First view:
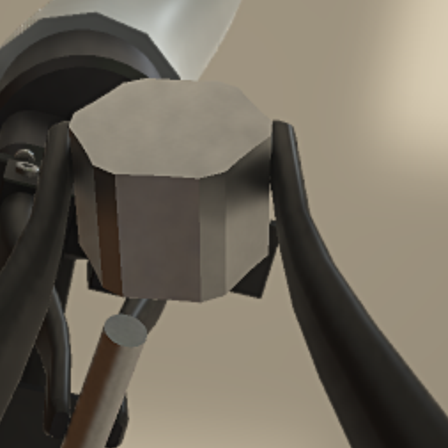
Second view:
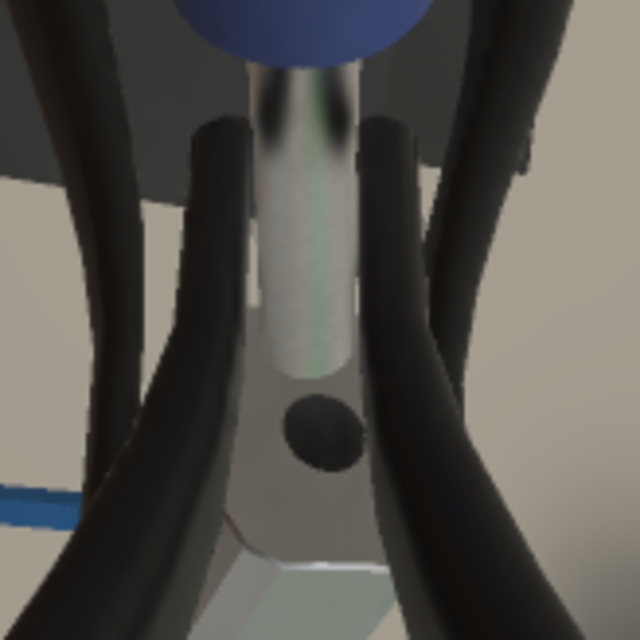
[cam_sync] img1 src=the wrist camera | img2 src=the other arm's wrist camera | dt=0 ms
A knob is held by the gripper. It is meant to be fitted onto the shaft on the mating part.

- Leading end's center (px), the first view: (174, 243)
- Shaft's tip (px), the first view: (125, 330)
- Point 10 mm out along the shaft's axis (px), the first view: (147, 272)
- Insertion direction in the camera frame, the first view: [-0.30, 0.83, 0.47]
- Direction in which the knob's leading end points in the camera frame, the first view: [0.01, 0.87, 0.49]
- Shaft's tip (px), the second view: (307, 338)
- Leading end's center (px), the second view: (324, 432)
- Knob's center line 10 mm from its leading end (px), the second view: (281, 500)
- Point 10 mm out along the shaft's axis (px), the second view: (309, 421)
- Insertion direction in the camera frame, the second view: [0.00, -0.63, -0.78]
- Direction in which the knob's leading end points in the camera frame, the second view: [0.31, -0.61, -0.73]
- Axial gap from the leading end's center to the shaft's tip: 18.5 mm
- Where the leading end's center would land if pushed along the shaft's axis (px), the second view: (324, 284)
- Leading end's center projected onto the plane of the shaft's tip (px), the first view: (132, 354)

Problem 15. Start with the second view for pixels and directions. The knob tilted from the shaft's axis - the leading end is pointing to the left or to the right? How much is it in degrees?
18.3 degrees right

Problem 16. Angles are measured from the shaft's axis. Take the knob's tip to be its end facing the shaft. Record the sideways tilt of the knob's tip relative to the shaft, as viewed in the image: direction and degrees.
Right, 18.3°

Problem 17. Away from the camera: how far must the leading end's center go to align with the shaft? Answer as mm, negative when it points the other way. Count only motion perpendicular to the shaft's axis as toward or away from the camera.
-4.0

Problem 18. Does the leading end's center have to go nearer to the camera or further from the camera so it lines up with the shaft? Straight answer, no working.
Nearer

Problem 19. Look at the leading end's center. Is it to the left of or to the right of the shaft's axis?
Right

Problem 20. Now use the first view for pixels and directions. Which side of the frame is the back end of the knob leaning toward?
Left
